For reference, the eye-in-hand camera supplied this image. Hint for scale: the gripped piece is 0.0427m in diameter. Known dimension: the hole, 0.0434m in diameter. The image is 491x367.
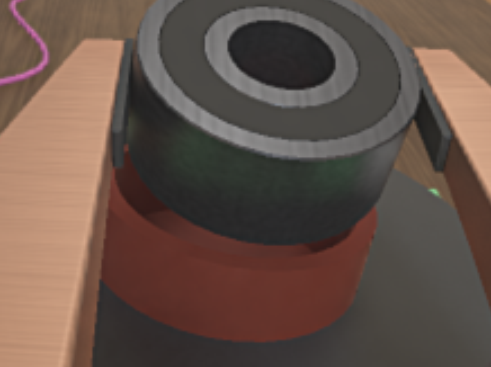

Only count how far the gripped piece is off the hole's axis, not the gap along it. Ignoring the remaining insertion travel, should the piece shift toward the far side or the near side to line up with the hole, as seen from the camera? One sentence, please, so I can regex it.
It should shift toward the far side.

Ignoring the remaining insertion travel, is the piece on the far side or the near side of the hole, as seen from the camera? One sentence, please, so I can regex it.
It is on the near side.

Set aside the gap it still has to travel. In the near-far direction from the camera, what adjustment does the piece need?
Move it farther from the camera.

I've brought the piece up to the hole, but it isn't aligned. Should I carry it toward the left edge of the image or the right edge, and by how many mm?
The left edge, 2 mm

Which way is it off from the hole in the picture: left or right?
Right

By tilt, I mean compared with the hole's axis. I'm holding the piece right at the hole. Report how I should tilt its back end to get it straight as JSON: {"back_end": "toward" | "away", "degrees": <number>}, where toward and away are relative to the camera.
{"back_end": "away", "degrees": 19}

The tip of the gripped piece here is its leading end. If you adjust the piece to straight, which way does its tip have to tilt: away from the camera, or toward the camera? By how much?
Toward the camera, 19 degrees

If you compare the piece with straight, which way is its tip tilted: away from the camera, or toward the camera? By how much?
Away from the camera, 19 degrees
